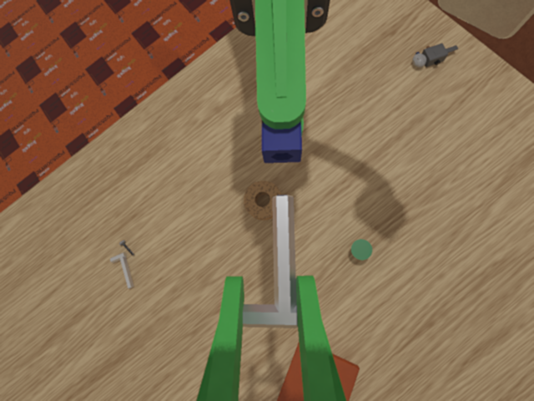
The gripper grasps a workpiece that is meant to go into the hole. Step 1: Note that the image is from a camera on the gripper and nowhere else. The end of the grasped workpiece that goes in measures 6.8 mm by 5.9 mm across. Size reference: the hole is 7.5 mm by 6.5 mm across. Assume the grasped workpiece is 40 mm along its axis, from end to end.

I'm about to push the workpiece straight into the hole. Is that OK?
Not yet. Tilt the workpiece's back end 4° toward the camera, pivoting on its leading end. Twist it 5° clockwise, as seen from its back end. Move the workpiece 1.2 mm toward the camera. Then push it straight in.

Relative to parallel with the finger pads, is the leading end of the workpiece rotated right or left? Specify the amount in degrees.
0°

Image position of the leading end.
[282, 196]

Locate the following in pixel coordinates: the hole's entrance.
[282, 156]

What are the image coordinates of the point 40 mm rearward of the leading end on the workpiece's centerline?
[286, 327]

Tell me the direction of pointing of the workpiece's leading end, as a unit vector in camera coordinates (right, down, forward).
[-0.02, -0.99, 0.14]

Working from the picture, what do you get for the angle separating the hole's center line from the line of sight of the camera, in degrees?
69°

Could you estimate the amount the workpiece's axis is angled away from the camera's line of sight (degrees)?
81°

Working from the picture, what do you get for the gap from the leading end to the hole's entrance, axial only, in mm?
13.0 mm

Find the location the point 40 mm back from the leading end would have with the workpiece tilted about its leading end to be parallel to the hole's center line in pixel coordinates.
[285, 329]

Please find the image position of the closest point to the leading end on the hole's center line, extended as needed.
[282, 195]

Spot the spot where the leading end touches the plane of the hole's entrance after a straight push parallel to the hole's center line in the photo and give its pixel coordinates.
[282, 158]
